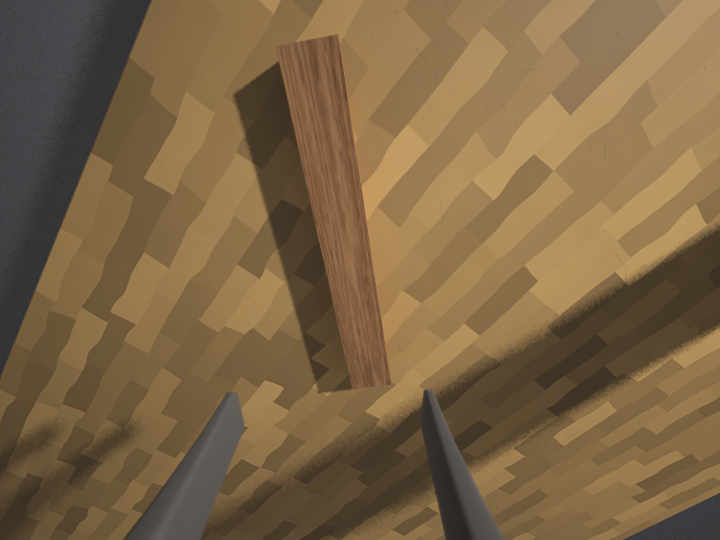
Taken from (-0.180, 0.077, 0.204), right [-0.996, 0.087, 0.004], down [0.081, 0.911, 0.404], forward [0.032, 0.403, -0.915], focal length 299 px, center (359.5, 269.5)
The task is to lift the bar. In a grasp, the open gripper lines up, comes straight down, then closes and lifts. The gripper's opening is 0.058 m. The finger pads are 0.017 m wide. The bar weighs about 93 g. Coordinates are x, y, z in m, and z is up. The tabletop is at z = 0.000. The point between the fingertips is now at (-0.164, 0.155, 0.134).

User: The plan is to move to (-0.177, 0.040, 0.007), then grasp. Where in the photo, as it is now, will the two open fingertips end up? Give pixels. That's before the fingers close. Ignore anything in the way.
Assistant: (296, 65) and (401, 63)

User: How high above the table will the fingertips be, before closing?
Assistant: 0.007 m

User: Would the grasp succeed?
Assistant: No.
